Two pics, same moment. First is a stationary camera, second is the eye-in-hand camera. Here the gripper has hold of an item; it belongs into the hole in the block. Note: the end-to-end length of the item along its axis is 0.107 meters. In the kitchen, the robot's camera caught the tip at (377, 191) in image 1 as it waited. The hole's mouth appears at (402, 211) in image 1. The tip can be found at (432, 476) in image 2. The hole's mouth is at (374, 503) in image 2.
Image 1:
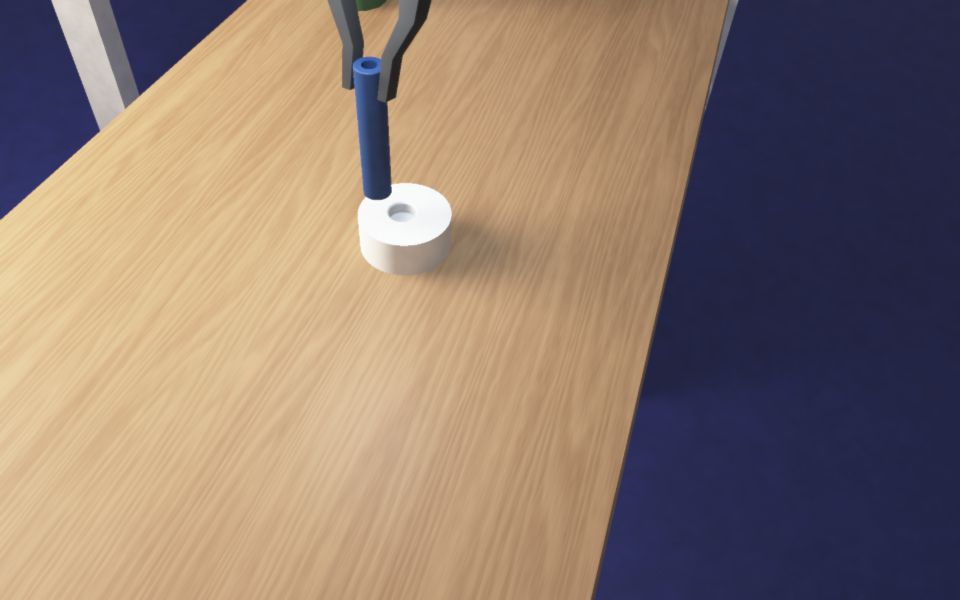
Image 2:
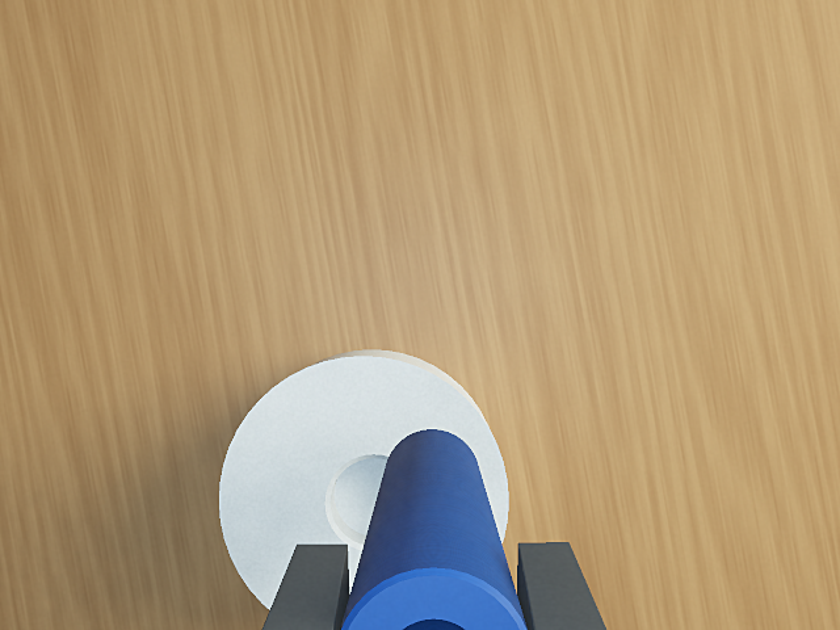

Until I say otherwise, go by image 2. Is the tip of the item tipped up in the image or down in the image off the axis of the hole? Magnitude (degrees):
0°
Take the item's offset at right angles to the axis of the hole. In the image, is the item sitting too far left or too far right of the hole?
Right
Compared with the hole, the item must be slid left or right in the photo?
Left
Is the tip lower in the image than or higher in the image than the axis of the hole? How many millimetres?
10.9 mm higher
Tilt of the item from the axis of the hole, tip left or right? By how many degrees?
0°
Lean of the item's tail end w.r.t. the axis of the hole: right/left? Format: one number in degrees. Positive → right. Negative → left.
0
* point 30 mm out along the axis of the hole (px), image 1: (401, 181)
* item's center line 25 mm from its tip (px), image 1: (375, 164)
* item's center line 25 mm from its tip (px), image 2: (432, 501)
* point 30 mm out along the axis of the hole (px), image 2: (365, 534)
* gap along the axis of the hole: 22.0 mm
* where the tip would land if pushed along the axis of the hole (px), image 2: (431, 459)
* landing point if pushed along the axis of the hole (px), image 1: (379, 213)
